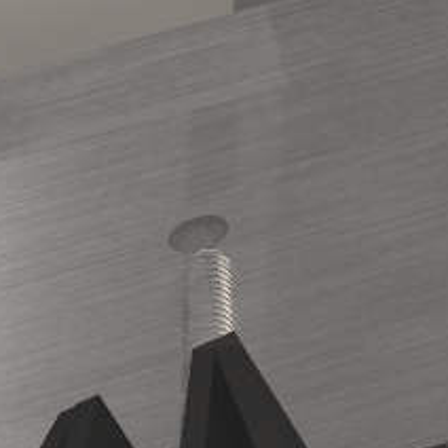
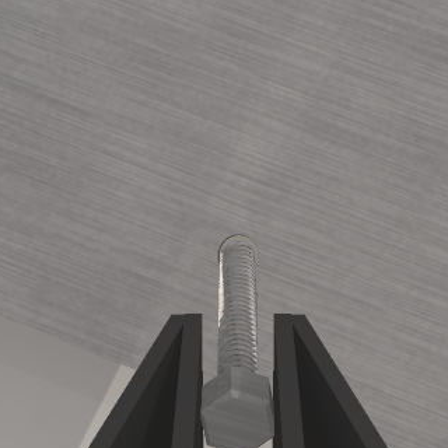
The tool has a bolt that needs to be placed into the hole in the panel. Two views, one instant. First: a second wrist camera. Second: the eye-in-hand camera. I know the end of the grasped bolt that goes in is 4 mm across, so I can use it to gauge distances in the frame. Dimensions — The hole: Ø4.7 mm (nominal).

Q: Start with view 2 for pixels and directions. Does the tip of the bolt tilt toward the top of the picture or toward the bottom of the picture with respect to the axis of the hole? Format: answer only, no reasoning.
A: Up

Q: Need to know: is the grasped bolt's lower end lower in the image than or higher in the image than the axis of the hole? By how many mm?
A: 0.0 mm
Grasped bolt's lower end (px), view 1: (209, 269)
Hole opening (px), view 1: (198, 234)
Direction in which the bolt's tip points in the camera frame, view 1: [0.00, -0.30, 0.95]
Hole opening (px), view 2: (238, 255)
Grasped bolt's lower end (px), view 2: (237, 255)
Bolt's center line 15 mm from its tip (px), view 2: (237, 335)
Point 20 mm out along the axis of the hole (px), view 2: (235, 255)
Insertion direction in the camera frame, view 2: [0.01, 0.23, 0.97]
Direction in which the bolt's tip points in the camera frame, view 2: [0.00, -0.30, 0.95]
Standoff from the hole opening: 3.1 mm
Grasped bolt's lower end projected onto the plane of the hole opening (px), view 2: (238, 255)
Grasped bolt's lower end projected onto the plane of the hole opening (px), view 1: (198, 234)
